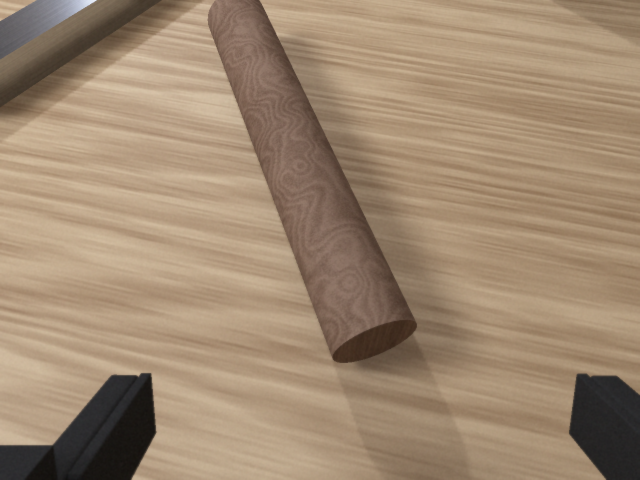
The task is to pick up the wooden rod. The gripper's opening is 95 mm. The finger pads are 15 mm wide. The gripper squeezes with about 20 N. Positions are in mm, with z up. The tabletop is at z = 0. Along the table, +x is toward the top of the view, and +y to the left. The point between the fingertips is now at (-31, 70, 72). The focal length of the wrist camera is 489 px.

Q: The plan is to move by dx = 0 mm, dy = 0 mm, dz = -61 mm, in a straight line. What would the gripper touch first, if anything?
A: Nothing

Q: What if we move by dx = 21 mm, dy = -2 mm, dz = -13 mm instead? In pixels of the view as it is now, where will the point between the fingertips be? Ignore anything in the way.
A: (363, 336)

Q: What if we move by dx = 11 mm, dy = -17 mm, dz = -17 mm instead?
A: (418, 378)

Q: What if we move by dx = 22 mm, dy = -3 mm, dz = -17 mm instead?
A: (365, 338)

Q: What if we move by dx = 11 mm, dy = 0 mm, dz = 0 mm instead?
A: (361, 355)

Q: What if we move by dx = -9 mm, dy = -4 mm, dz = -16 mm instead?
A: (375, 457)

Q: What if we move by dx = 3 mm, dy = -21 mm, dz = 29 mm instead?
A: (490, 346)

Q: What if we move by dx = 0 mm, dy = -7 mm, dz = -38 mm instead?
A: (378, 434)
